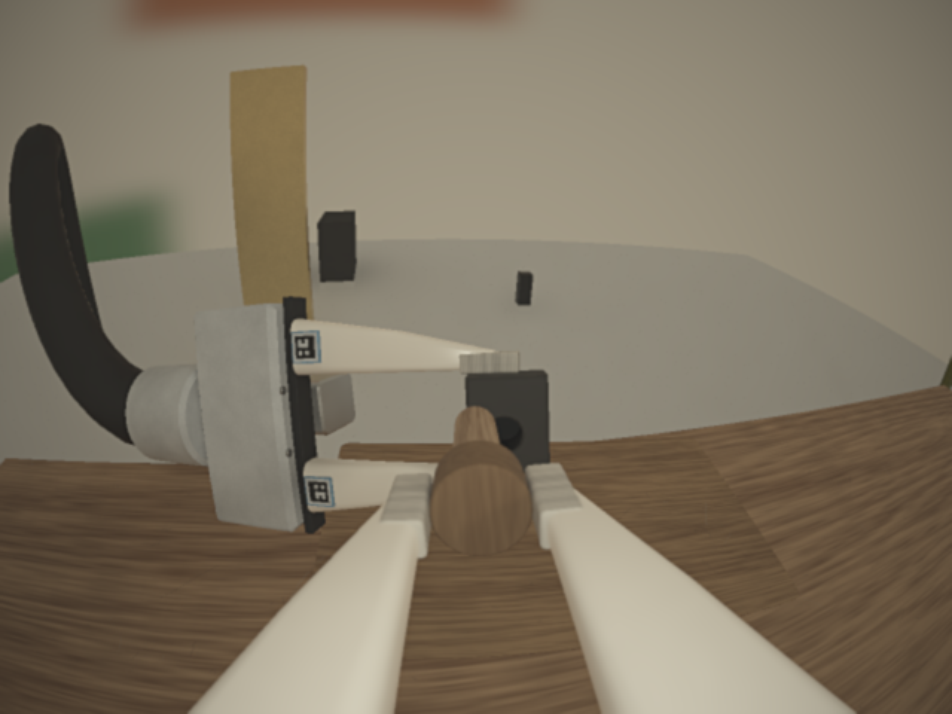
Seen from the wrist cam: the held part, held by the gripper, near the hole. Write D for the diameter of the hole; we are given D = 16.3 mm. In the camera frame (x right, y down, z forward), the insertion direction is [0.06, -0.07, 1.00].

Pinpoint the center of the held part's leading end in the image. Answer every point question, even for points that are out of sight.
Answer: [474, 426]
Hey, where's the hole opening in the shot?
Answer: [504, 435]
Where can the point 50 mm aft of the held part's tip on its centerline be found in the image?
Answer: [478, 474]
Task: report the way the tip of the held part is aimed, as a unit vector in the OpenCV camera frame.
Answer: [-0.02, -0.15, 0.99]
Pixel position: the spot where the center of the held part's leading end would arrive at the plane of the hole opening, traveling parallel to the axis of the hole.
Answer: [478, 412]
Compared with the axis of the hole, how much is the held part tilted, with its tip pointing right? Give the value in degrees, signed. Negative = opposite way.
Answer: -4.5
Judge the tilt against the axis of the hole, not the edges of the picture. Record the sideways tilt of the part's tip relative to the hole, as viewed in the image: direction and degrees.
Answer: Left, 4.5°
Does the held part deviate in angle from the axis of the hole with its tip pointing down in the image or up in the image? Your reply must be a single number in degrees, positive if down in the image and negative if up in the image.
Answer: -4.3
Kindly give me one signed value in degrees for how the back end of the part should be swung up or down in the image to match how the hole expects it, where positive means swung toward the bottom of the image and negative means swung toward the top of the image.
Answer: -4.3°
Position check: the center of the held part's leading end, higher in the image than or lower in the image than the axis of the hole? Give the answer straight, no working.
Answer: higher
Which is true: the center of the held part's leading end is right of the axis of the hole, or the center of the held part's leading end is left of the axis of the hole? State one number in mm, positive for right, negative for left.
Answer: -11.5
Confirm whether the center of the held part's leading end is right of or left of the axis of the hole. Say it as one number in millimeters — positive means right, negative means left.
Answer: -11.5
